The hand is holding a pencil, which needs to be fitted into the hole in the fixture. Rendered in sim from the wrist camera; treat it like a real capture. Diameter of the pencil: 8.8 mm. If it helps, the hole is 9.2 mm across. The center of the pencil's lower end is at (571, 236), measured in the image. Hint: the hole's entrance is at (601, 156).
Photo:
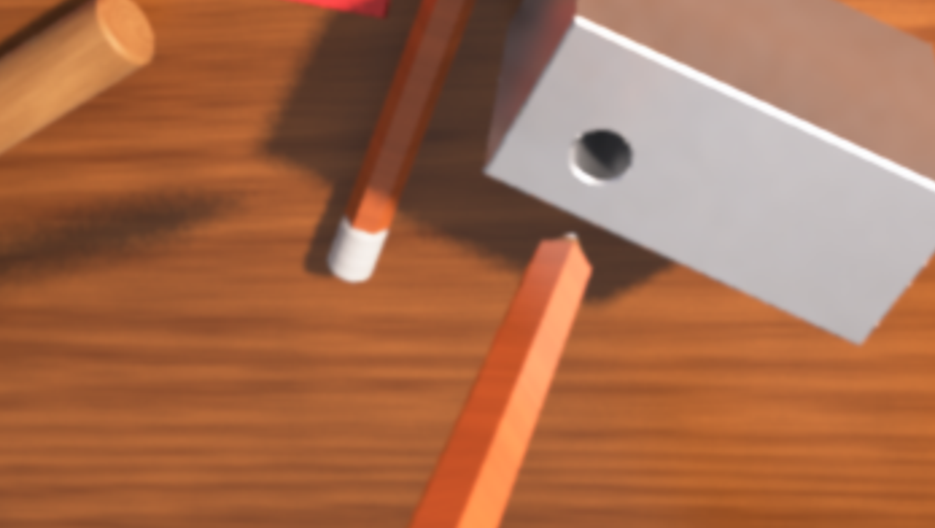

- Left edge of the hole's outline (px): (570, 154)
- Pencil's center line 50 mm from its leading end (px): (511, 382)
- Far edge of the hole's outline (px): (599, 182)
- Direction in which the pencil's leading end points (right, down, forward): [0.27, -0.23, 0.93]
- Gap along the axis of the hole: 16.3 mm
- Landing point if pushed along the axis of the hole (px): (577, 174)
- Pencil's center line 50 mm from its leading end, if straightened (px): (550, 481)

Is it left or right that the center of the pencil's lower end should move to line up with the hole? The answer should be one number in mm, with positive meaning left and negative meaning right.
-3.5

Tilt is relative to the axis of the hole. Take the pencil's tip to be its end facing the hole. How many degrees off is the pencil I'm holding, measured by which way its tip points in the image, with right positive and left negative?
6°

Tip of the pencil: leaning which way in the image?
Right

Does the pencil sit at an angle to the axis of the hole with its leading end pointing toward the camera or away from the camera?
Away

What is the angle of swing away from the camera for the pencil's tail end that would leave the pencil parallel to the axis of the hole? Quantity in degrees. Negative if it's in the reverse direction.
15

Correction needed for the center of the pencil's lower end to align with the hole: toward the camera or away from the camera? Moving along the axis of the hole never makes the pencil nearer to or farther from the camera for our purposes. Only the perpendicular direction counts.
Toward

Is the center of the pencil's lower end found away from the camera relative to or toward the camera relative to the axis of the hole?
Away
